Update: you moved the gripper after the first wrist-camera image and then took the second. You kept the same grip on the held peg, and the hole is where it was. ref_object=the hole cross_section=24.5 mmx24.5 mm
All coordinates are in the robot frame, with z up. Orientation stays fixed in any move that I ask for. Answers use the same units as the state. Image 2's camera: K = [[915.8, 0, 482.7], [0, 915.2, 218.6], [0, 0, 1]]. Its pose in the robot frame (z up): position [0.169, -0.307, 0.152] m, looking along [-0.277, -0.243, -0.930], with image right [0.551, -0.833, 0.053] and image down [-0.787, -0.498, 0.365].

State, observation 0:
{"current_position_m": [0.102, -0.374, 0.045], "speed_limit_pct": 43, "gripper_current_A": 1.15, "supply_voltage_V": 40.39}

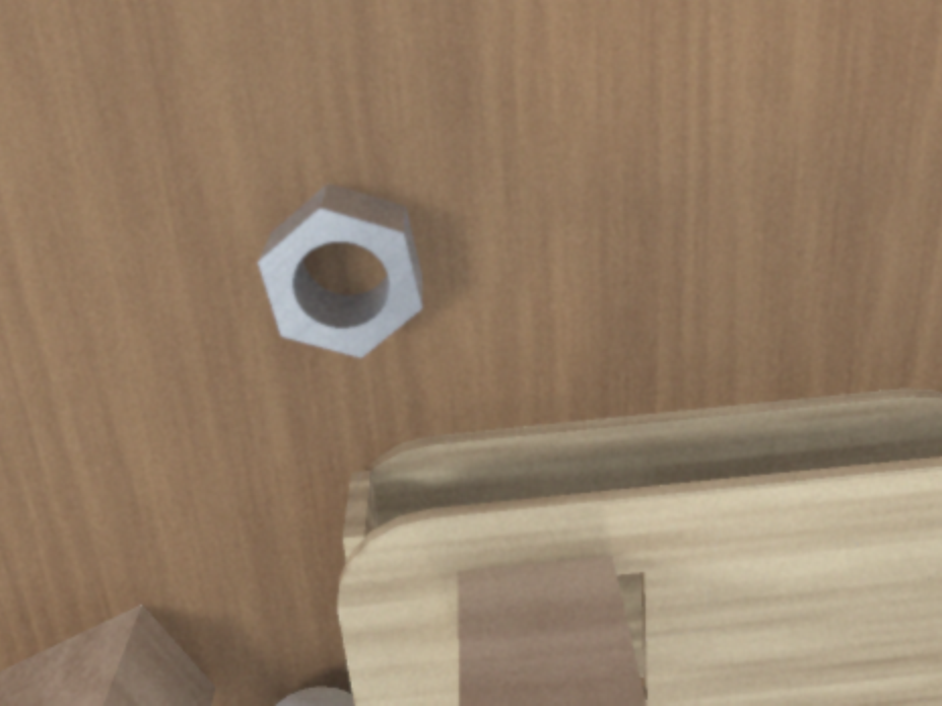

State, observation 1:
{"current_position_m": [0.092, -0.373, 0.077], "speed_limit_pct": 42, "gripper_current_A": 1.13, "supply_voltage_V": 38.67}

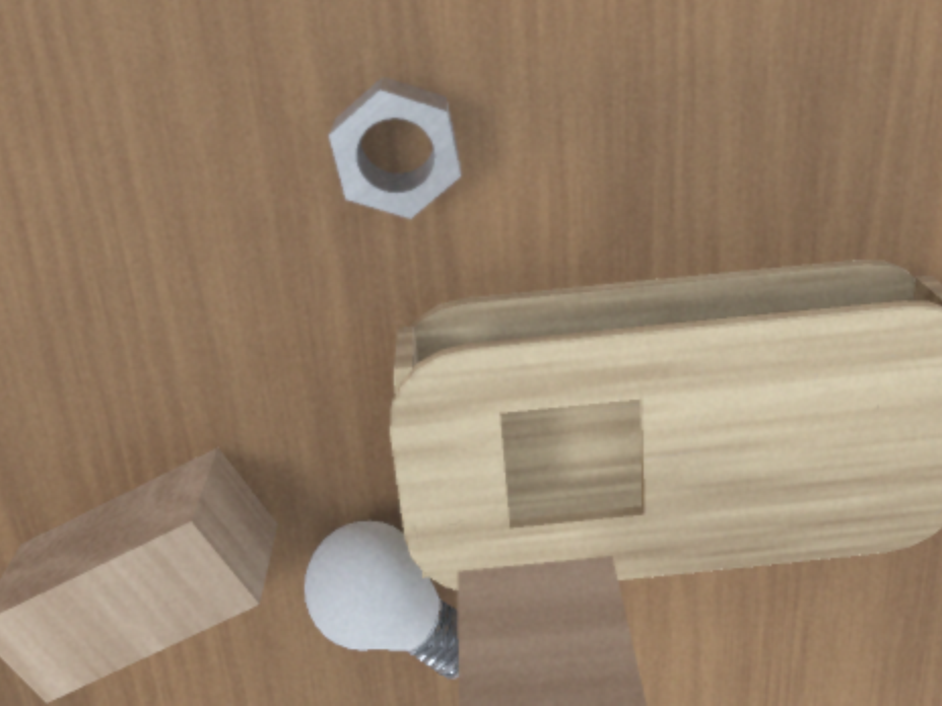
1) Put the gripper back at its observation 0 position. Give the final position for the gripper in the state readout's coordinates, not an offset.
[0.102, -0.374, 0.045]
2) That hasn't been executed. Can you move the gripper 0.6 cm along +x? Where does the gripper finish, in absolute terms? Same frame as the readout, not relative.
[0.098, -0.373, 0.077]
